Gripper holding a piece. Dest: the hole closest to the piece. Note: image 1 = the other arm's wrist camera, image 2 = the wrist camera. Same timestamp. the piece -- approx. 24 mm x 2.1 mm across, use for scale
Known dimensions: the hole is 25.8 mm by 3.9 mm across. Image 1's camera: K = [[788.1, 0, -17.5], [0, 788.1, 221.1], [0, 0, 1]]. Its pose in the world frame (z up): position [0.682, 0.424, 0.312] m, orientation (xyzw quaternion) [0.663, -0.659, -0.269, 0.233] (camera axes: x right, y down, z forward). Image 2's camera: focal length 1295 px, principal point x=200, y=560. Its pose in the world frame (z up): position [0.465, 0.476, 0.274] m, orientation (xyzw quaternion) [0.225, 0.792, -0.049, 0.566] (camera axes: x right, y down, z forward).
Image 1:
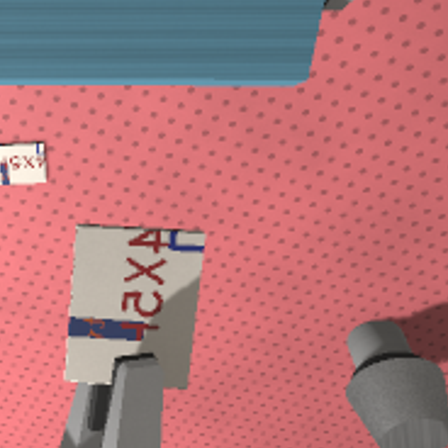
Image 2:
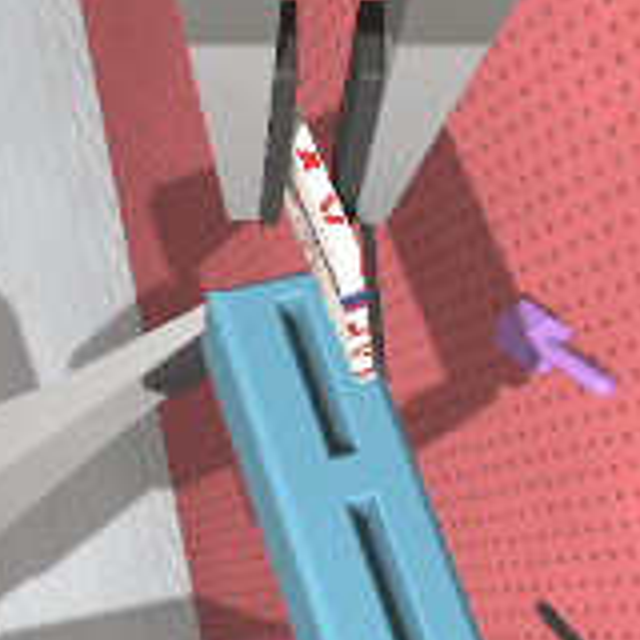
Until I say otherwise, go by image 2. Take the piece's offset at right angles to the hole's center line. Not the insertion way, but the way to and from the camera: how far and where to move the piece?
7.0 mm farther from the camera

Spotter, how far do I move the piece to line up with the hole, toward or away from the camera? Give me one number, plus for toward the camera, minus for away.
-7.0 mm

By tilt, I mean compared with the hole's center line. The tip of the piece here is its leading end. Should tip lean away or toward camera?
toward

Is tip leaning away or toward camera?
away

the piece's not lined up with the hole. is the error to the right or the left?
to the left

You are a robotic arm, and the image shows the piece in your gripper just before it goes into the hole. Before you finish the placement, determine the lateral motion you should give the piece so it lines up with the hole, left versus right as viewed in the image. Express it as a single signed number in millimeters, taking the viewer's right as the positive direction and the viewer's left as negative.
+1.1 mm

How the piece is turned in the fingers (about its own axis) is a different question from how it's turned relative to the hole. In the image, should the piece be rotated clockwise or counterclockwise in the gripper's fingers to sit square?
clockwise

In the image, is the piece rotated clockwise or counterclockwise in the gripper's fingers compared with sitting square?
counterclockwise

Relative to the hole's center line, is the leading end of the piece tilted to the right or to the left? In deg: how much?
12° right

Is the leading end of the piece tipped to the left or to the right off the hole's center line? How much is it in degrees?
12° right

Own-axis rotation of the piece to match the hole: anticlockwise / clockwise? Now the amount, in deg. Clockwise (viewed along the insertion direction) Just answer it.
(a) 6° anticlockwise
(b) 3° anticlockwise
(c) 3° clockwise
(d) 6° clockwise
c

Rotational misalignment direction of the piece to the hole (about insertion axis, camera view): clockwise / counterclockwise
counterclockwise
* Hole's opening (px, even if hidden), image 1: x=183, y=67
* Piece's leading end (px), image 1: x=140, y=228
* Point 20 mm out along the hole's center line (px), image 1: x=170, y=170
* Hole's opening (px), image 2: x=317, y=372
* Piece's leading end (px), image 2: x=329, y=293
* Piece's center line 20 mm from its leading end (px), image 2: x=313, y=207
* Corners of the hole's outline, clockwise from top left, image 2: x=277, y=299, x=302, y=294, x=358, y=449, x=331, y=455
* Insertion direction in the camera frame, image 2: [-0.06, 0.37, 0.93]
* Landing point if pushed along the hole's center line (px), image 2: x=297, y=412
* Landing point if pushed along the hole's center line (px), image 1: x=157, y=76
